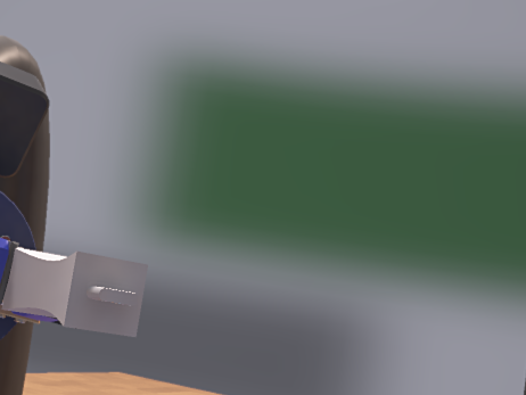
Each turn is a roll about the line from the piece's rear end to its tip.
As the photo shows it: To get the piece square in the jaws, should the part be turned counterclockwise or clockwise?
Clockwise

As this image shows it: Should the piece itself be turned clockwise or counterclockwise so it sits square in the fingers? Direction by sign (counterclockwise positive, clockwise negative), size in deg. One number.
-6

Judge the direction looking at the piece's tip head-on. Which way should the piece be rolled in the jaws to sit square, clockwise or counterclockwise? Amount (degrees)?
Clockwise, 6°
